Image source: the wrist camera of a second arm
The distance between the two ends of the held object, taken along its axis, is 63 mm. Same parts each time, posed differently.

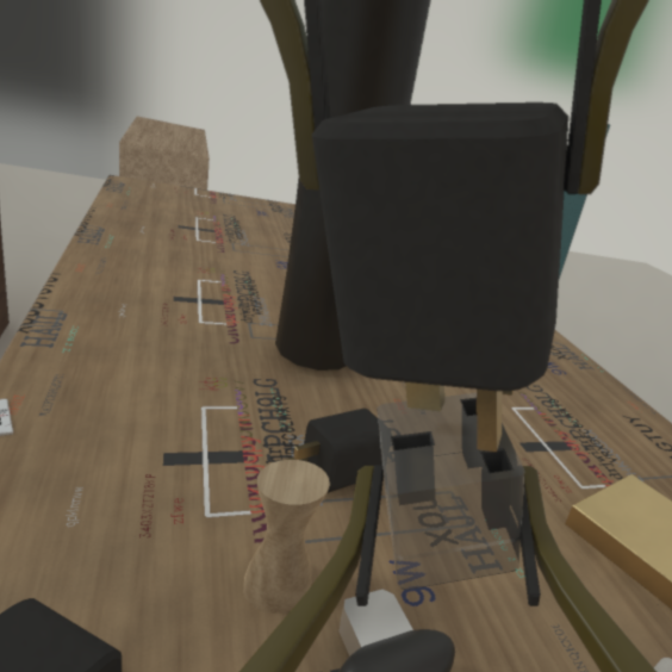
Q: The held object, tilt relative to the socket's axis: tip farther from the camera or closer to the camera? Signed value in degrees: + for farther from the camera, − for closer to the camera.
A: 0
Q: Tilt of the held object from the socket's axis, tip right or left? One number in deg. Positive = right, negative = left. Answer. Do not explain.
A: 1
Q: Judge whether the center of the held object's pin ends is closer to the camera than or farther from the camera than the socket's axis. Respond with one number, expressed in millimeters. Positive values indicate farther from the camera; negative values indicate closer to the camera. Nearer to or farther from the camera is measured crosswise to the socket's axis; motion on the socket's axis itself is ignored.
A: 1.6

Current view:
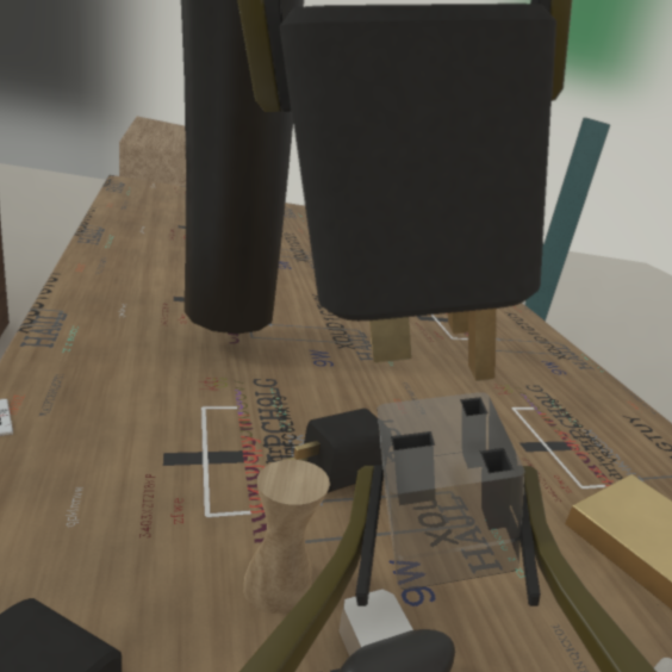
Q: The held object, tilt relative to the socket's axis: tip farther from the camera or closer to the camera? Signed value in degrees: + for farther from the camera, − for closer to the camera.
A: 0
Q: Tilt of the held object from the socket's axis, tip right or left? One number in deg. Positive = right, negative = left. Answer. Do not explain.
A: 0
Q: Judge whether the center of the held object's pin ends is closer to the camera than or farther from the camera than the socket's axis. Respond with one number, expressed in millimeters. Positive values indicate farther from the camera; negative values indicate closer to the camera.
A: 1.0

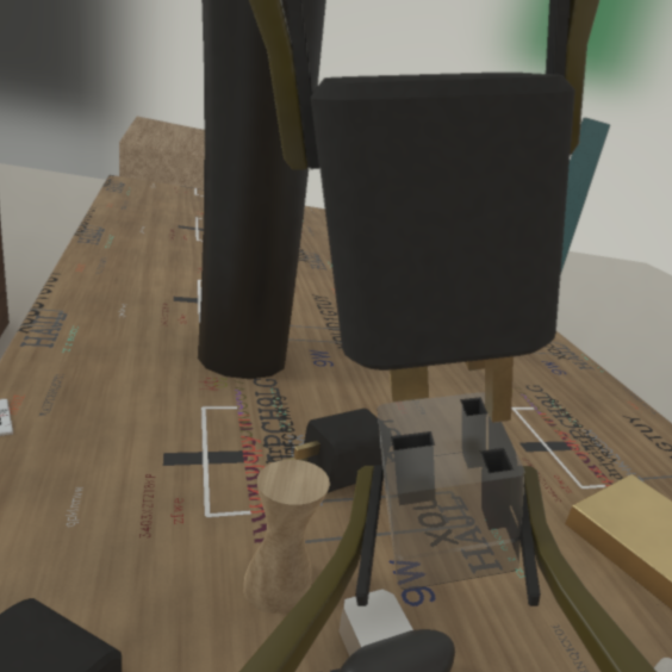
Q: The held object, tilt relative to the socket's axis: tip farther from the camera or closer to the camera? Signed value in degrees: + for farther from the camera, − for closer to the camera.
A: 0
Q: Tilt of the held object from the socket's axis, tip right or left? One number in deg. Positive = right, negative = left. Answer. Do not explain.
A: 0
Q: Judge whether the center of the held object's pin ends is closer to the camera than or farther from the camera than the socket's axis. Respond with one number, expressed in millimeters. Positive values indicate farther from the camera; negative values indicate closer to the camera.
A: 0.0

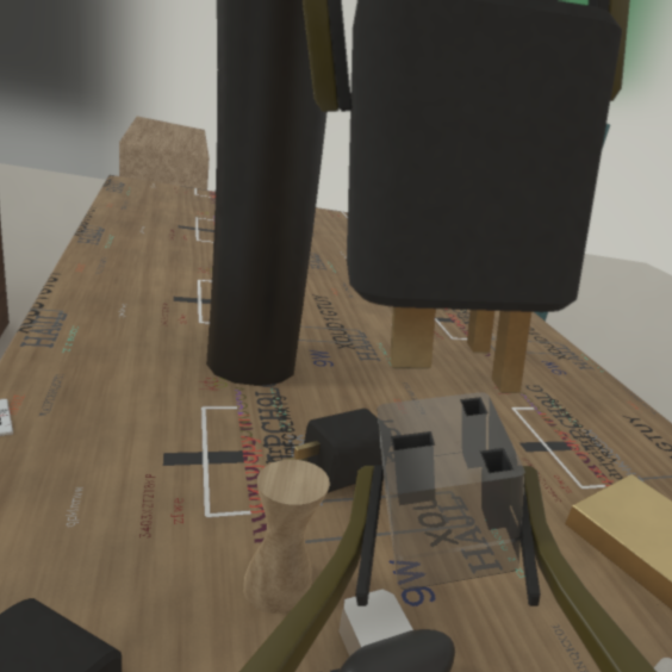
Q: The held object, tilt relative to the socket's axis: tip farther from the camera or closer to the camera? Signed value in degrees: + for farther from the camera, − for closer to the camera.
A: -8
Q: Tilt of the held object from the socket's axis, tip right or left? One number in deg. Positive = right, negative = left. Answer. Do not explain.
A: -6
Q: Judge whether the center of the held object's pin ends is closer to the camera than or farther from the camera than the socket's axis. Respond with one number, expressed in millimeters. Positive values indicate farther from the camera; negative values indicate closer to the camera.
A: -5.3
